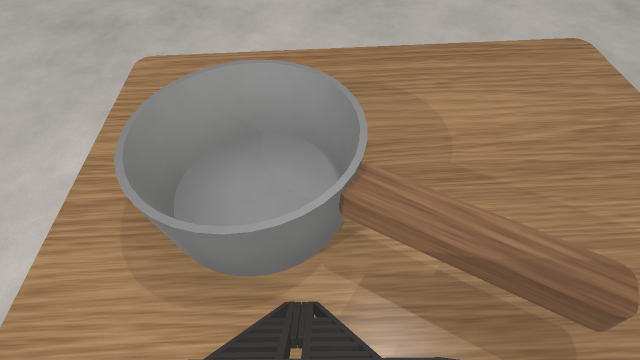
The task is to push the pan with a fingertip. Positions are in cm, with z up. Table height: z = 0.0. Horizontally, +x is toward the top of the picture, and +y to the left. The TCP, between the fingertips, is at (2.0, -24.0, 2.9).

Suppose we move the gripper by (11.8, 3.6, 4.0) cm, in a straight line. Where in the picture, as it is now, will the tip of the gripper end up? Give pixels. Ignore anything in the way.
(234, 51)

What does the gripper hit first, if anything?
The pan

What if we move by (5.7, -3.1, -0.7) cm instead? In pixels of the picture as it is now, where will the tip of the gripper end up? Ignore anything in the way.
(367, 199)

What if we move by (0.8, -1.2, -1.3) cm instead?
(331, 298)

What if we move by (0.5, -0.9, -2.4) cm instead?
(326, 316)
